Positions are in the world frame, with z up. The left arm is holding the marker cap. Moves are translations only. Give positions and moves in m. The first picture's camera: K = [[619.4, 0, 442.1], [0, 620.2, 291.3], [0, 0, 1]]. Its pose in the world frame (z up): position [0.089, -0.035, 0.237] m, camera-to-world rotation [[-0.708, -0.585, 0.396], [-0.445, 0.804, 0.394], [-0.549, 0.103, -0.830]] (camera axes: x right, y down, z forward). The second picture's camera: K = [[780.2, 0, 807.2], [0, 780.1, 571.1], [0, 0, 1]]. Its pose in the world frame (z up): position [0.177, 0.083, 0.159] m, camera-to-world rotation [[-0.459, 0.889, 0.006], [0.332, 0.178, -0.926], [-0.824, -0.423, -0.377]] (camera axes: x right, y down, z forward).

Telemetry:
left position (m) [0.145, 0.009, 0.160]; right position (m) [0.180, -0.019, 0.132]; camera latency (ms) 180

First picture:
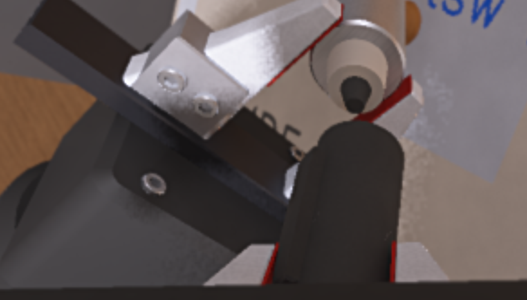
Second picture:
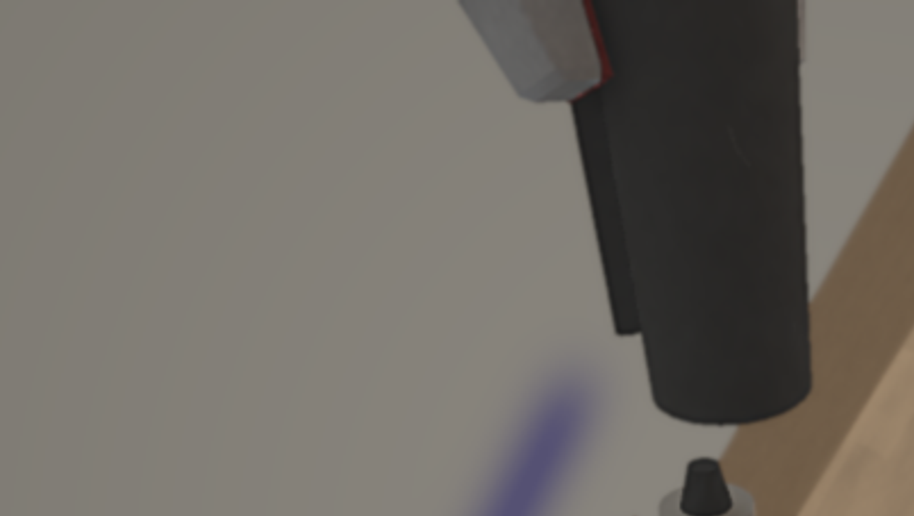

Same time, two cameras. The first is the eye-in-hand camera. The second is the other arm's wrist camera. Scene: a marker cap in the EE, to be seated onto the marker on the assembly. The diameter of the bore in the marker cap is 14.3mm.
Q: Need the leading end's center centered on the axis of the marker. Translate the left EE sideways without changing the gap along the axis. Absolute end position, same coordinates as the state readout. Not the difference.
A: [0.146, 0.006, 0.163]
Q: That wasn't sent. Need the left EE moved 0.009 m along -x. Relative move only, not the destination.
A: [-0.009, 0.000, 0.000]
